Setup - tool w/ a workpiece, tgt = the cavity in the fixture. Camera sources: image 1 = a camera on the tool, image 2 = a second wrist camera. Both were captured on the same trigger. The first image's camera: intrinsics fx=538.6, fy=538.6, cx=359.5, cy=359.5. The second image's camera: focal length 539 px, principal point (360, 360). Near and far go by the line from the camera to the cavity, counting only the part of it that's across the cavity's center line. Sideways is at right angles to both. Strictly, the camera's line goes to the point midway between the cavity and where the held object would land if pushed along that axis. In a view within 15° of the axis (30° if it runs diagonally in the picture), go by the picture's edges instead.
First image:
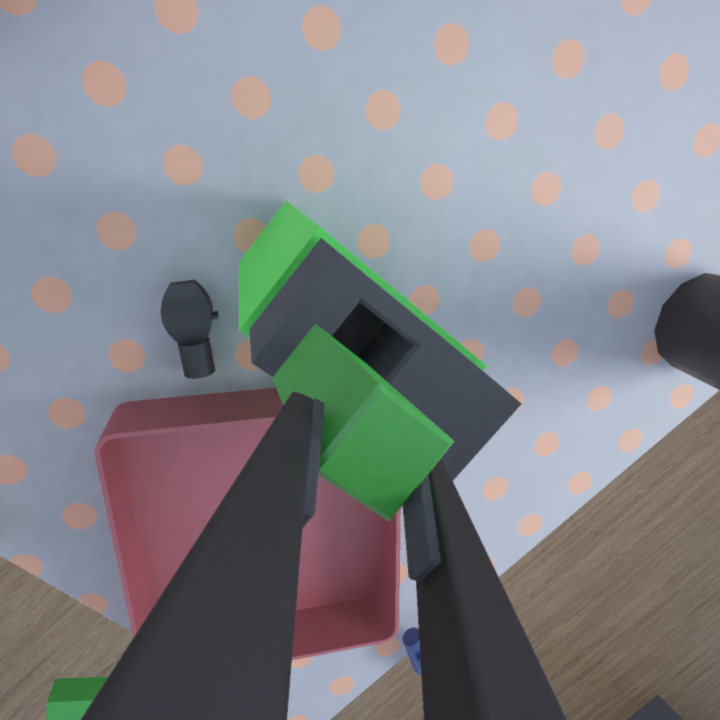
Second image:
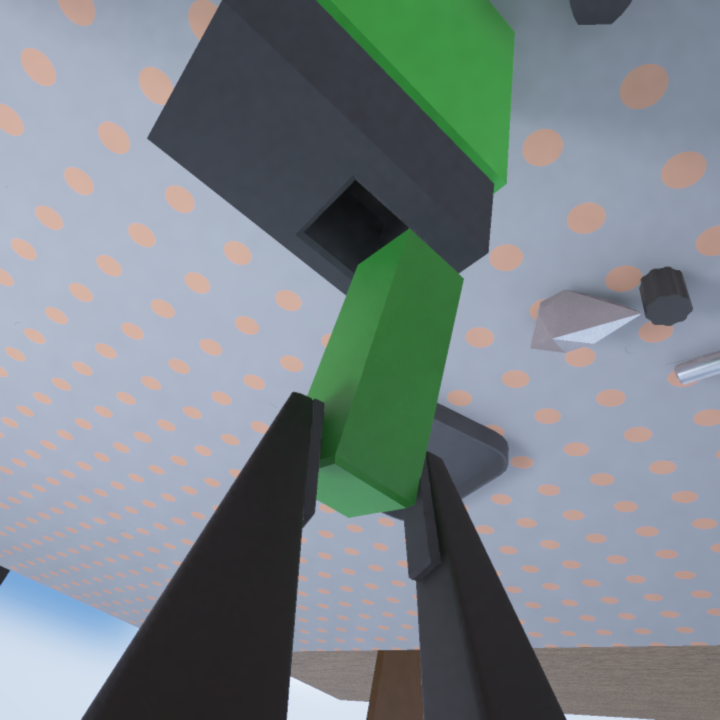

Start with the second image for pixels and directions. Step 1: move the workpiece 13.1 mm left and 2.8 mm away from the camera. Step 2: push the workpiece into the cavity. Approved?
Not yet. Tilt the workpiece's back end 2° right and 6° toward the camera, pivoting on its tip. Then make that move, and slide it straight in.
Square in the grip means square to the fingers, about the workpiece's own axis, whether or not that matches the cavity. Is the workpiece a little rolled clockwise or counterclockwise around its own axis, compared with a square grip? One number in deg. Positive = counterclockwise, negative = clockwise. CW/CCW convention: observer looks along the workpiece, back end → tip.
-12
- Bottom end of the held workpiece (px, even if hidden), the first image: (319, 369)
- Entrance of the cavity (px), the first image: (364, 354)
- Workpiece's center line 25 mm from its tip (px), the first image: (343, 400)
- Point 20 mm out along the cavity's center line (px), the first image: (383, 381)
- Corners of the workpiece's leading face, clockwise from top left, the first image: (315, 328), (360, 363), (323, 409), (277, 376)
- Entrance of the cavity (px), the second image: (359, 238)
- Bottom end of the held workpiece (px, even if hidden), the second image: (410, 269)
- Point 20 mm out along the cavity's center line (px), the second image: (339, 292)
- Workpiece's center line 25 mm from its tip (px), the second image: (383, 357)
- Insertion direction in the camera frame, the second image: [0.21, -0.72, 0.66]
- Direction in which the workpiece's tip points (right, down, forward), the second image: [0.26, -0.78, 0.57]
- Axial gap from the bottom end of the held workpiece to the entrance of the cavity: 9.1 mm
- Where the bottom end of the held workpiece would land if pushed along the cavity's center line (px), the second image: (416, 245)
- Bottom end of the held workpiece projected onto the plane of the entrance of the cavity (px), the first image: (314, 357)
